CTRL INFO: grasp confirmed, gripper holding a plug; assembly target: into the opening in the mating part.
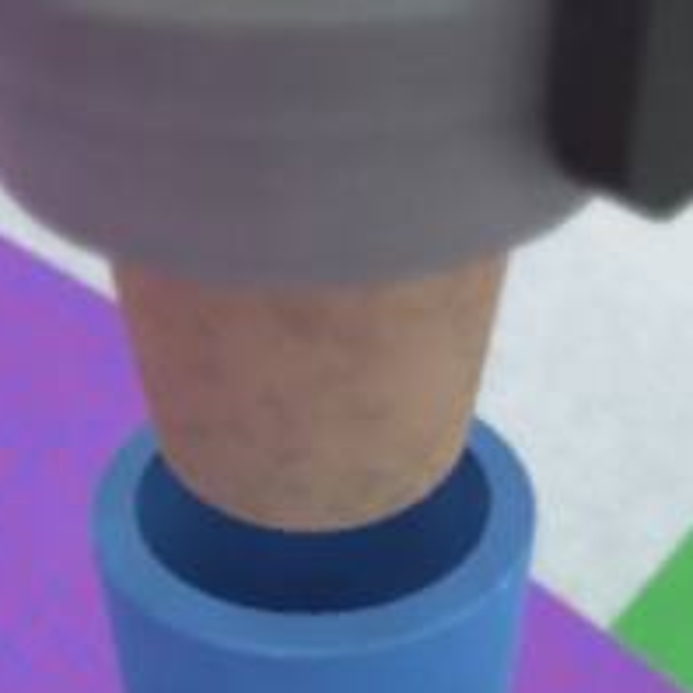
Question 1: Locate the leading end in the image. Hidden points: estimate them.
[312, 397]
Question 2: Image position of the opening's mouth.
[312, 489]
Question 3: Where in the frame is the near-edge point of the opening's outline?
[315, 614]
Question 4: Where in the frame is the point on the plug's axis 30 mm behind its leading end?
[305, 65]
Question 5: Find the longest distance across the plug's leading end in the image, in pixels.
321 px
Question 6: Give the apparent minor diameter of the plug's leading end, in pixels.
244 px
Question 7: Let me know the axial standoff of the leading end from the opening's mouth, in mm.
5 mm
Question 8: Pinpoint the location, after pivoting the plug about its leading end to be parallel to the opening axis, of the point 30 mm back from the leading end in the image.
[302, 5]
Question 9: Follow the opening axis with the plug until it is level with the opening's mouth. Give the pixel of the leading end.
[313, 449]
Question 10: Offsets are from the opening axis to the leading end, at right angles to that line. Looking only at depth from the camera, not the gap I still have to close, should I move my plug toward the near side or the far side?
Toward the near side.
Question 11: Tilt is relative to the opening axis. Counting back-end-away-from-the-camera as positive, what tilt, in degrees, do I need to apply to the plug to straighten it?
16 degrees
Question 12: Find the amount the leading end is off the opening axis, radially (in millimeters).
5 mm
